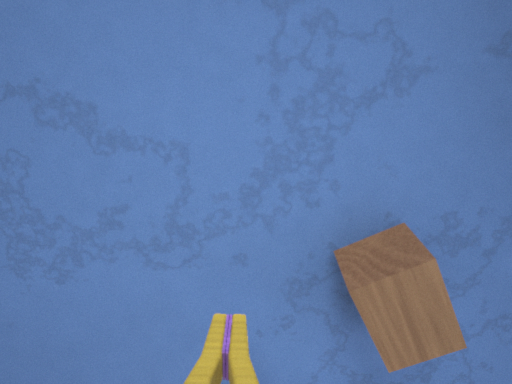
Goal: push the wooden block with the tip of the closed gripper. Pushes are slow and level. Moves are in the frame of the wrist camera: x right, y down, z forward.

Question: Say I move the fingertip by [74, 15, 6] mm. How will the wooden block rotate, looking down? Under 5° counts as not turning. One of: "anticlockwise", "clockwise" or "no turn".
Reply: anticlockwise
